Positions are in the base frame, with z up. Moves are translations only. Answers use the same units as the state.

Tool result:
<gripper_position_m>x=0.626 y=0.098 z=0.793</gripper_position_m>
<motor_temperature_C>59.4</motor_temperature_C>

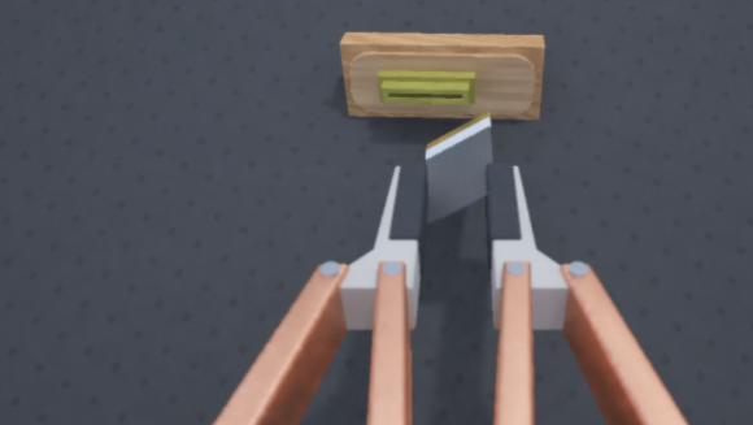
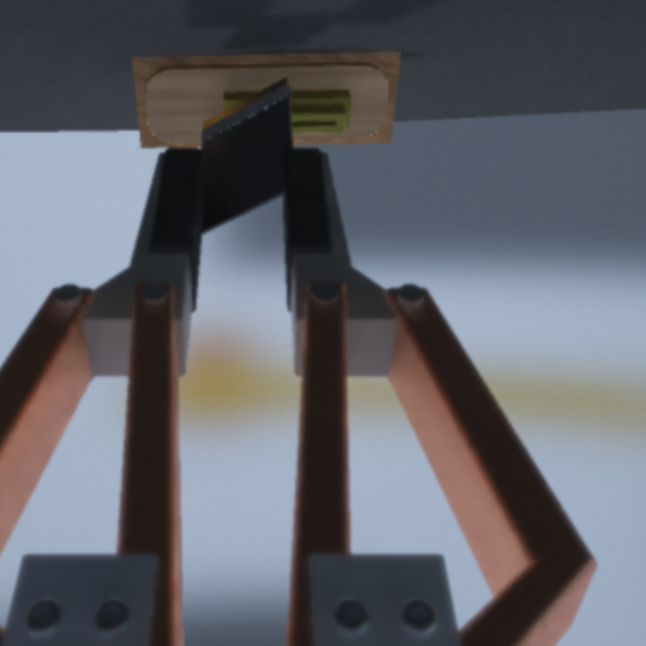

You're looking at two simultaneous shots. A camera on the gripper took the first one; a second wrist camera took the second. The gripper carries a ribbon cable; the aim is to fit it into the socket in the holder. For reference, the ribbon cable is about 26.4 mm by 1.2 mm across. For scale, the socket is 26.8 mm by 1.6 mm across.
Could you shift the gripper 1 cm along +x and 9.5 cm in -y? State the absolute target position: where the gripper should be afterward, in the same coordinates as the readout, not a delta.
x=0.636 y=0.003 z=0.793
